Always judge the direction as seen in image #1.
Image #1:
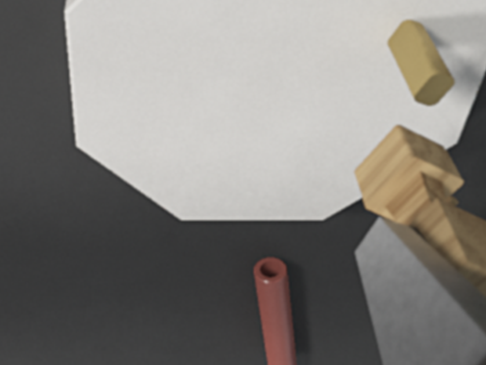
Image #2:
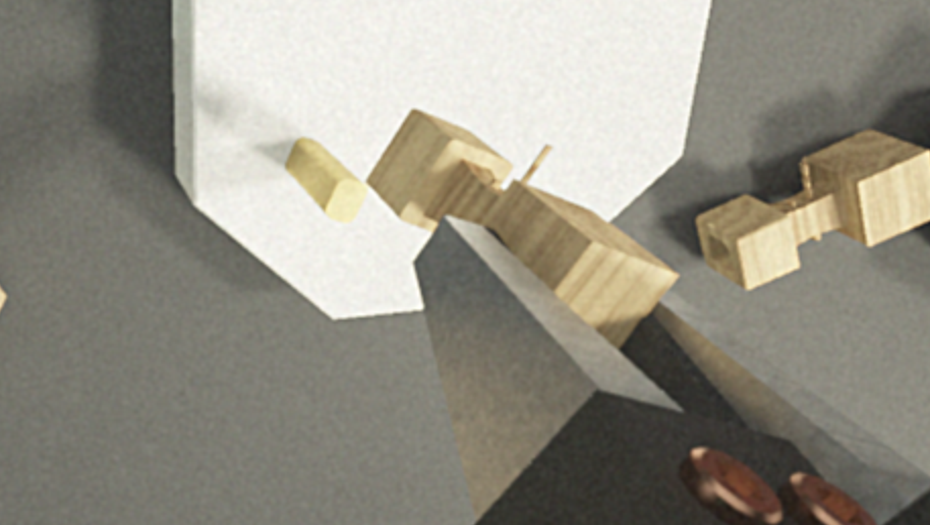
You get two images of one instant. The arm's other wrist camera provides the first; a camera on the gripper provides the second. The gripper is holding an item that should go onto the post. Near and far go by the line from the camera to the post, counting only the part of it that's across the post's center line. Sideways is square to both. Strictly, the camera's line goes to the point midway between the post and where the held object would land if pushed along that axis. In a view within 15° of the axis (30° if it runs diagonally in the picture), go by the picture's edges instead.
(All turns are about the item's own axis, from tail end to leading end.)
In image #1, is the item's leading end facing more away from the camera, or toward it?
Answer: away
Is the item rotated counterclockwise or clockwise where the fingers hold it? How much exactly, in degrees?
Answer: 5° clockwise
